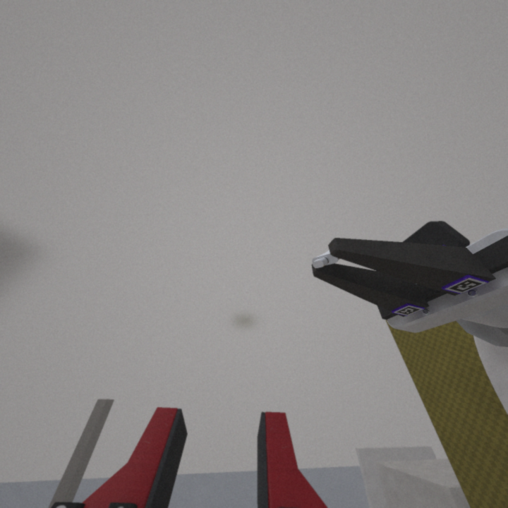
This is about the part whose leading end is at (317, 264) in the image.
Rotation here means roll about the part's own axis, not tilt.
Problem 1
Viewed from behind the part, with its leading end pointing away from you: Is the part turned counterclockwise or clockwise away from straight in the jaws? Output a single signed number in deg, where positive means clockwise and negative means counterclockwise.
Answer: -28
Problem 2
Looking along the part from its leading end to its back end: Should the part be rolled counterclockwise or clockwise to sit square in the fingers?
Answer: counterclockwise
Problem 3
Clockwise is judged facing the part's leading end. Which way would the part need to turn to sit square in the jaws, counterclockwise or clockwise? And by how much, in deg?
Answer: counterclockwise, 28°
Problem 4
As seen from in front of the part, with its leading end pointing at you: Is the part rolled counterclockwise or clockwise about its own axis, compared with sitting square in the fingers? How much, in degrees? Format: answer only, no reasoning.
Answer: clockwise, 28°
